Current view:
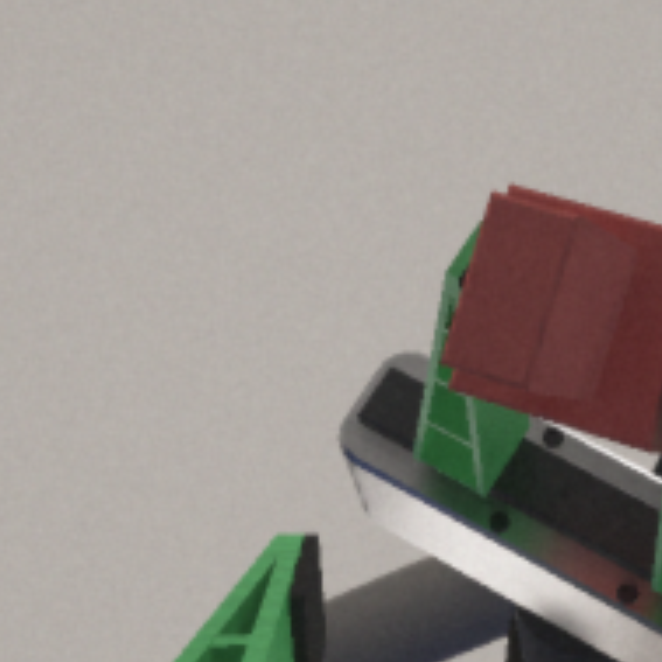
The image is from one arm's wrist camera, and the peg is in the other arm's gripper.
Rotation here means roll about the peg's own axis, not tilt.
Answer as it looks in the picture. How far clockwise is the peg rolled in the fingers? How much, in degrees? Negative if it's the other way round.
-10

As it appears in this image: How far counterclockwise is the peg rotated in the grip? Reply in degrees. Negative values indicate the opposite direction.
10

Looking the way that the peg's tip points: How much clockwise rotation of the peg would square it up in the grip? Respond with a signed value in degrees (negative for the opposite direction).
-10

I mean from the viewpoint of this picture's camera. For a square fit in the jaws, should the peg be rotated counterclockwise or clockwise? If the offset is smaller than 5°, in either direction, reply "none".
Clockwise
